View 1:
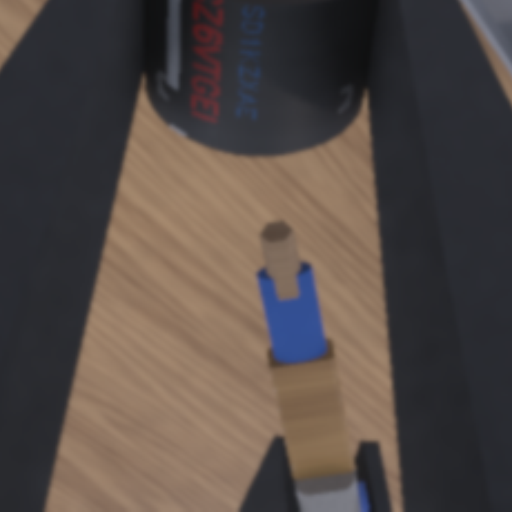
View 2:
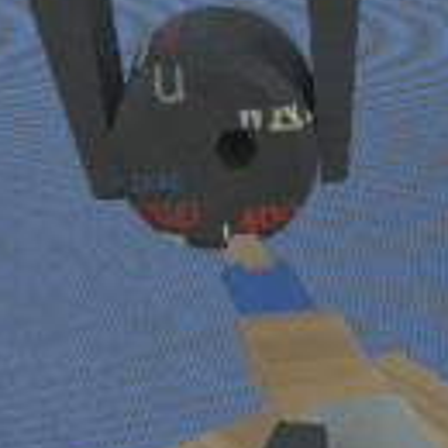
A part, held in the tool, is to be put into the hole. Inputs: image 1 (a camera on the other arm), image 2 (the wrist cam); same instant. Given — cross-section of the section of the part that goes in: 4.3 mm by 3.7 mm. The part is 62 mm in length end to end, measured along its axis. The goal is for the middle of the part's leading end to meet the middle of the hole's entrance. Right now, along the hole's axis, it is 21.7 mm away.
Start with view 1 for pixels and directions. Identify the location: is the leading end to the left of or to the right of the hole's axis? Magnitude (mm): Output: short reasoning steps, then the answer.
Leading end at (276, 231), hole at (277, 102)
Gap along the axis ≈ 21.7 mm
Pushed straight in, it lands at (289, 88)
Its miss has a component of 11.1 px to the right
Scale that way ≈ 9.33 px/mm
Offset = 11.1 / 9.33 = 1.2 mm
=> right, 1.2 mm
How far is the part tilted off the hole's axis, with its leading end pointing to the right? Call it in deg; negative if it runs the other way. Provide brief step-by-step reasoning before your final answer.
Leading end at (276, 231)
50 mm back along its center line: (328, 494)
If it were straight, that would be at (253, 472)
The difference has a component of 76.0 px to the right
At about 6.85 px/mm, that's 76.0 / 6.85 = 11.1 mm
Its tail end leans asin(11.1 / 50) = 13° that way, so its leading end points to the left
=> -13
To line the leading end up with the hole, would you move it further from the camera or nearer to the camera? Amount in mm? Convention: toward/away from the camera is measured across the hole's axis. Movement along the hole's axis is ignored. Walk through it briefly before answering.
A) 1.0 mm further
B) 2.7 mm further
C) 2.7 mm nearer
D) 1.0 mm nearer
View 1: leading end at (276, 231), hole at (277, 102)
View 2: leading end at (244, 251), hole at (236, 149)
Let g be the gap along the axis, d the offset away from view 1's camera, and s the offset to the right in view 1
s ≈ 1.2 mm
In view 1 it looks 15.3 mm out along the axis: 0.78 g - 0.62 d = 15.3
In view 2 it looks 9.6 mm out along the axis: 0.34 g + 0.91 d - 0.23 s = 9.6
Solving: g = 21.8 mm, d = 2.7 mm
=> C
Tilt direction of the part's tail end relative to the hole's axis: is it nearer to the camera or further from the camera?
nearer
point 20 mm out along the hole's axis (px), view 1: (265, 237)
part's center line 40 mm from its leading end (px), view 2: (343, 427)
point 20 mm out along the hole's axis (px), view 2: (229, 220)
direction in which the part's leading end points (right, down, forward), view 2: [-0.24, -0.50, 0.83]
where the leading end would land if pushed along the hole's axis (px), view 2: (250, 171)
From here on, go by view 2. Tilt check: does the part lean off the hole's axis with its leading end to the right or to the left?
left
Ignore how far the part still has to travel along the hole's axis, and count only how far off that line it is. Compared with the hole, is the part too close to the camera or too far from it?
Too far
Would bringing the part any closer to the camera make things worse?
No
